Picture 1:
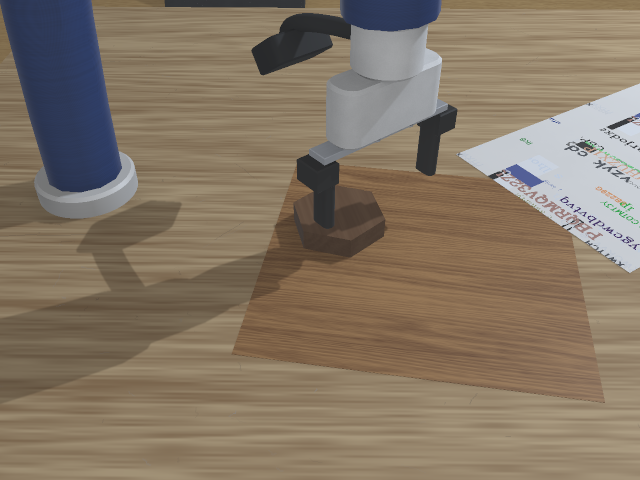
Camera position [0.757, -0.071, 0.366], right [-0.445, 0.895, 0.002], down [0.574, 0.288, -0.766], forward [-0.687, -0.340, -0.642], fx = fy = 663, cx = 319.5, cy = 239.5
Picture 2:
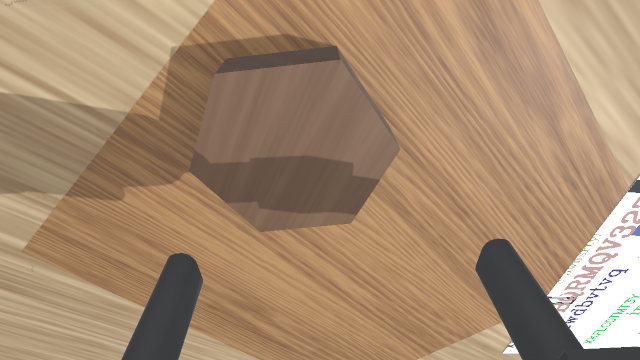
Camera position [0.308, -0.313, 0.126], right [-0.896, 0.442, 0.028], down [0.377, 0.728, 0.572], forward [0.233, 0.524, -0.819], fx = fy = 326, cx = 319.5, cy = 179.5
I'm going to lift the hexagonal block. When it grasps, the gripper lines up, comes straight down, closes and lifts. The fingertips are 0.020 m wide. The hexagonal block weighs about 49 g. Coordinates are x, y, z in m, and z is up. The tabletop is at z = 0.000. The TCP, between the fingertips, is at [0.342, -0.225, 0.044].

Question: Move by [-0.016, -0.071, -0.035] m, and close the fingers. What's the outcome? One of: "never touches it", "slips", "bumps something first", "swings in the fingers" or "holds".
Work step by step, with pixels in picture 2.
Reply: Open fingertips: [132, 44] and [439, 31]
Their height above the table: 0.009 m
Way in: clear.
The fingers overlap it by 0.010 m from their tips.
They meet a corner or a slope.
That's too steep for friction to hold.
Answer: slips
